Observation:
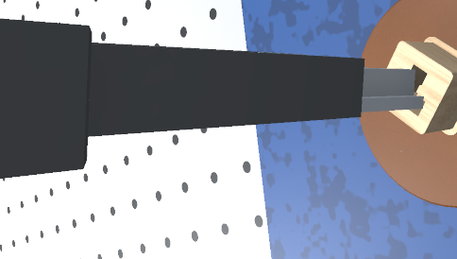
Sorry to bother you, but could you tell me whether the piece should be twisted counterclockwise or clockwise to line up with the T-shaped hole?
Clockwise
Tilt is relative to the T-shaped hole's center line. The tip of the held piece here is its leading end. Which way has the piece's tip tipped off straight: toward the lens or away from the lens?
Toward the lens, by 2°.
